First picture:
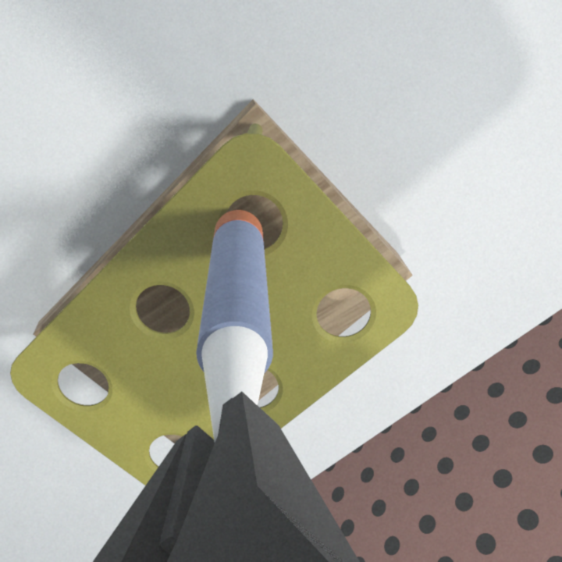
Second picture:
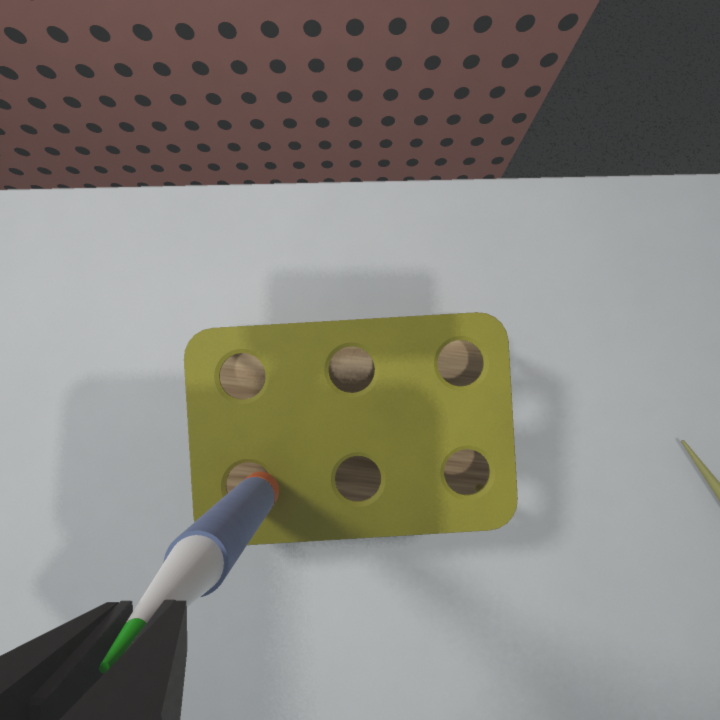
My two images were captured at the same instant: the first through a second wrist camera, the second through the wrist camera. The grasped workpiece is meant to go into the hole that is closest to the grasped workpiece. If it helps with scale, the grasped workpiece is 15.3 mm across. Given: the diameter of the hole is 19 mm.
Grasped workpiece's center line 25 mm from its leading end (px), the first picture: (237, 263)
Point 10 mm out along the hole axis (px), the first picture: (252, 233)
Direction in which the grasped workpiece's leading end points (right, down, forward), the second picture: [-0.01, 0.08, 1.00]

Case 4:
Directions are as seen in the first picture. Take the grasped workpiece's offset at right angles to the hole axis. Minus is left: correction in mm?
4 mm

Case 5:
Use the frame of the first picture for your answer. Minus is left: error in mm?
-4 mm
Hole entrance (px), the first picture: (253, 224)
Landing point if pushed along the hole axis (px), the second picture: (260, 489)
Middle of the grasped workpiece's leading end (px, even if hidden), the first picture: (238, 231)
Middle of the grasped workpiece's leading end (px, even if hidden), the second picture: (260, 490)

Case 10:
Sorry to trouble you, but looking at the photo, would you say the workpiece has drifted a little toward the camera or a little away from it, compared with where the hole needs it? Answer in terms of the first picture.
away

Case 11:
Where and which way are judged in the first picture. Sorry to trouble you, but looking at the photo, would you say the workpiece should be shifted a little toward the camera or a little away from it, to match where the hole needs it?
toward

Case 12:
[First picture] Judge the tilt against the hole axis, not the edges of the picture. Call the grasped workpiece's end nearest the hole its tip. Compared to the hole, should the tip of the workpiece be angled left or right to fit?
Right.

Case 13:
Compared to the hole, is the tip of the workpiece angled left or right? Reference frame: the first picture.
Left.
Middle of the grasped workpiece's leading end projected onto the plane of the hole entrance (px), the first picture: (238, 231)
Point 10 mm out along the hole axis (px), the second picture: (241, 494)
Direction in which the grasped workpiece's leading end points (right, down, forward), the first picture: [-0.05, -0.45, 0.89]
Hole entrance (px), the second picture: (248, 486)

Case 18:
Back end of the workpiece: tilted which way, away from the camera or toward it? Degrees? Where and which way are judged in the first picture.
Away from the camera, 3°

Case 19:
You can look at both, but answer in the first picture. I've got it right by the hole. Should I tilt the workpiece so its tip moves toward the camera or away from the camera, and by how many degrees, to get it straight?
Tip away from the camera, 3°
